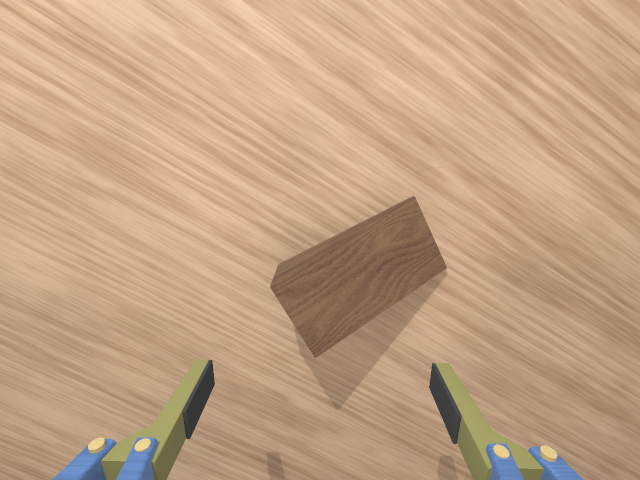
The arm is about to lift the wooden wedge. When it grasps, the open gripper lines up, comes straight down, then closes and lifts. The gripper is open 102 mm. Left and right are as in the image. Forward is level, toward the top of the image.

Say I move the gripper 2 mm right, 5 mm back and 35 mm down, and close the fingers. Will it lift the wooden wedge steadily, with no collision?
No

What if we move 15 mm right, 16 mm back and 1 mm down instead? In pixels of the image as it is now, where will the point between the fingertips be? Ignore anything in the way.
(352, 399)

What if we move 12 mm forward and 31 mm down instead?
(322, 317)

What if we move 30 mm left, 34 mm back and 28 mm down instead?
(271, 388)
